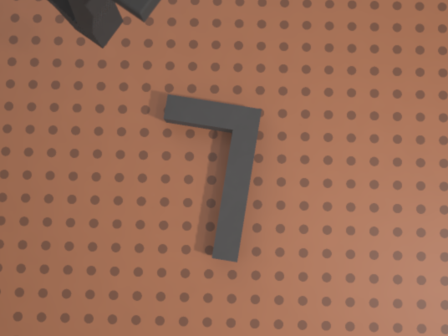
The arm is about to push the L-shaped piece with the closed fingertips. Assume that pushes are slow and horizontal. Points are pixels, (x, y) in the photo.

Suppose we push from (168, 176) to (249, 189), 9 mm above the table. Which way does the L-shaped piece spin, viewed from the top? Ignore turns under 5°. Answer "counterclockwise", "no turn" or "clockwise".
counterclockwise
